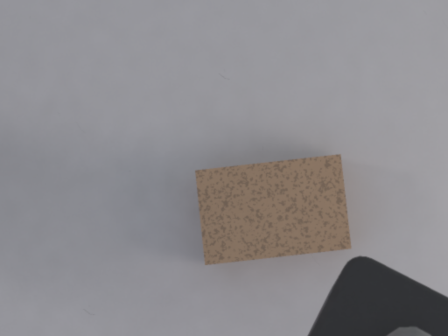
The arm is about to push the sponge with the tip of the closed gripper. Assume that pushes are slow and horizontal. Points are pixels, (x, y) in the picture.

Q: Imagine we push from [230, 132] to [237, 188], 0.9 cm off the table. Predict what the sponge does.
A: It slides, and turns counterclockwise by about 15° (seen from above).
